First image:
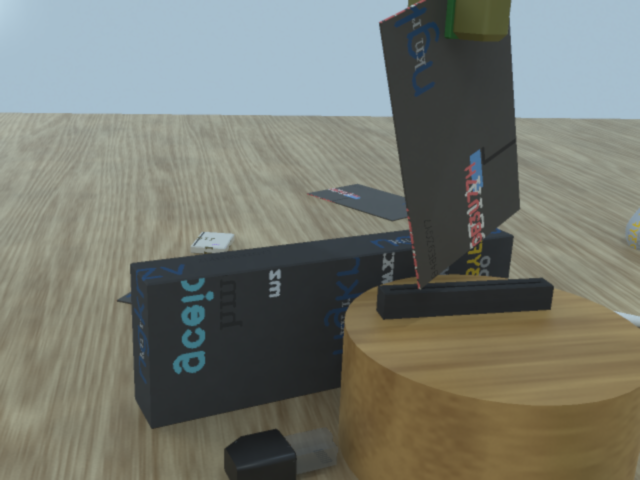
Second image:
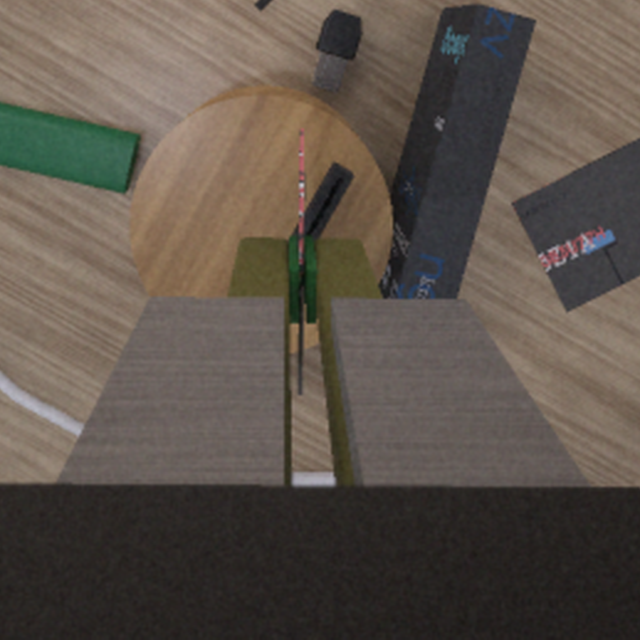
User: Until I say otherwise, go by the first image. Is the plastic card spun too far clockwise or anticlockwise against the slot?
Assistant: anticlockwise

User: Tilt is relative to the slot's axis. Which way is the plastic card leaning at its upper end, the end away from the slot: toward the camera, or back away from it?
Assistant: Toward the camera

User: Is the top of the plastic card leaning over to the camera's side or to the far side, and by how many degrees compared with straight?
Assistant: To the camera's side, 17 degrees.

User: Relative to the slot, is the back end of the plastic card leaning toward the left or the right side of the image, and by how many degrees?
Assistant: Toward the left side, 10 degrees

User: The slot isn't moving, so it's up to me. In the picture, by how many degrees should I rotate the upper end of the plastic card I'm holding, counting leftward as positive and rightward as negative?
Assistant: -10°
